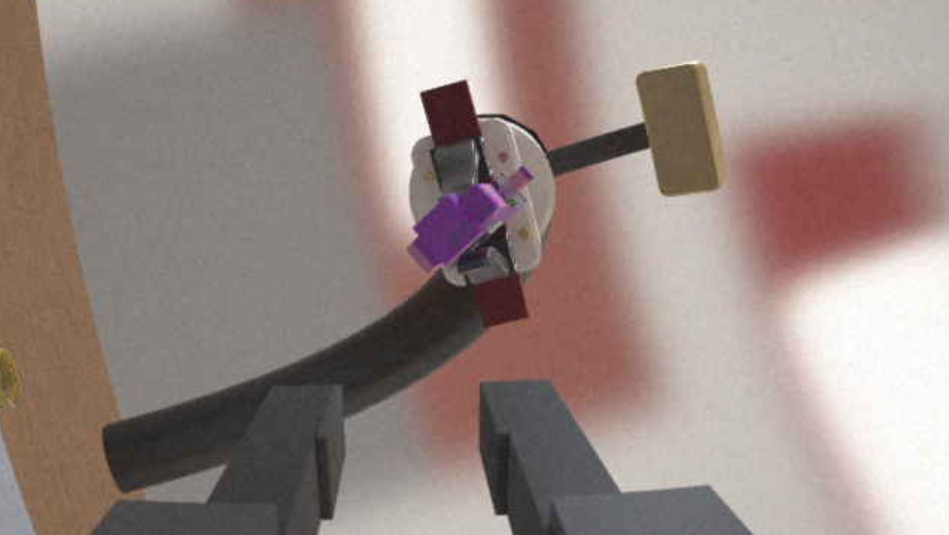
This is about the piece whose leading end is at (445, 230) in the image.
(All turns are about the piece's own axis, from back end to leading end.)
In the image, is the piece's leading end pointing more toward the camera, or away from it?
Toward
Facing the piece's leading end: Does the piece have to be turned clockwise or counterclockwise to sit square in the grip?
Clockwise
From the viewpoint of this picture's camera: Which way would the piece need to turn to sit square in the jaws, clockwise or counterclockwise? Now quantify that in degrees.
29.3° clockwise
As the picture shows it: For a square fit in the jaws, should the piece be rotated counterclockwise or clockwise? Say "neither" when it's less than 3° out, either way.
Clockwise
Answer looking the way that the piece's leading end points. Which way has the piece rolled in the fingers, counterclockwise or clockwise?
Clockwise
